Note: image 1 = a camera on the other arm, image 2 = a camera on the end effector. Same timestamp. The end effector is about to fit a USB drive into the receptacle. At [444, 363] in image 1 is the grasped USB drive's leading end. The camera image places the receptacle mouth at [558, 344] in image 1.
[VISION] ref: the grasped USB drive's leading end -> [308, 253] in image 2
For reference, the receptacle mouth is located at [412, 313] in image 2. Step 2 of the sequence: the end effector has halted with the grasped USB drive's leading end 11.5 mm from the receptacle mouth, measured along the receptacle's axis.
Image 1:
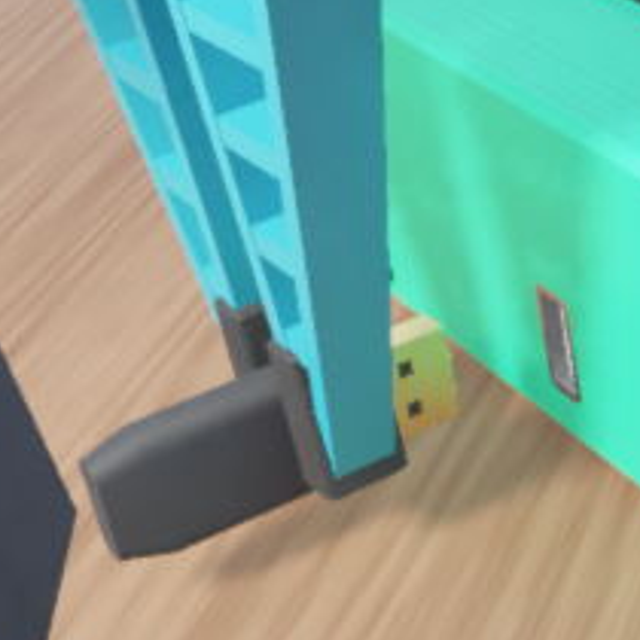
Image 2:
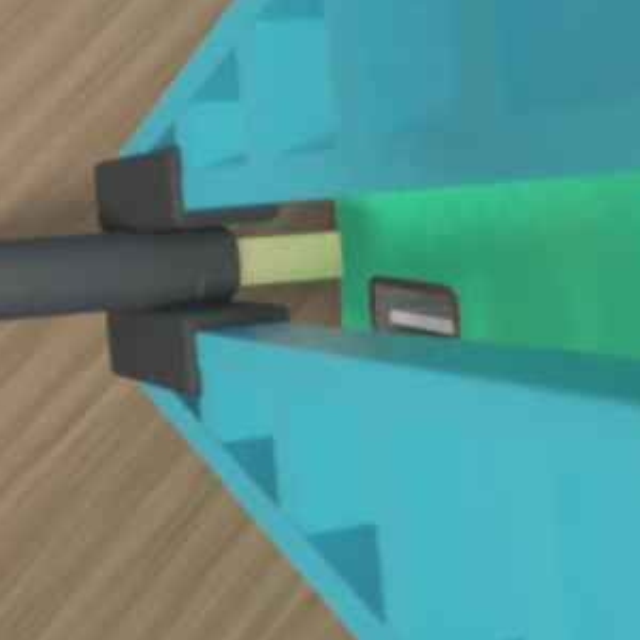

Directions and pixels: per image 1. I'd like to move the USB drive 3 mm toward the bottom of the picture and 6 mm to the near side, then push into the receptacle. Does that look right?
No. Twist the USB drive 4 degrees clockwise, as seen from its rear end. Then make that move, and guide it straight in.
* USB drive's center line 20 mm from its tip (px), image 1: [289, 430]
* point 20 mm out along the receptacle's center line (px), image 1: [409, 412]
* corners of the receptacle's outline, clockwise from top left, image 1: [540, 291], [562, 306], [577, 397], [555, 380]
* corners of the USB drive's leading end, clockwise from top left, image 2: [275, 233], [341, 230], [345, 276], [279, 274]
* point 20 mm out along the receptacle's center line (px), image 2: [243, 332]
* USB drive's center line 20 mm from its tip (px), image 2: [130, 268]
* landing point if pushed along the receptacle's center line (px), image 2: [403, 245]
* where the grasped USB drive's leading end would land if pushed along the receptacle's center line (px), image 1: [527, 326]
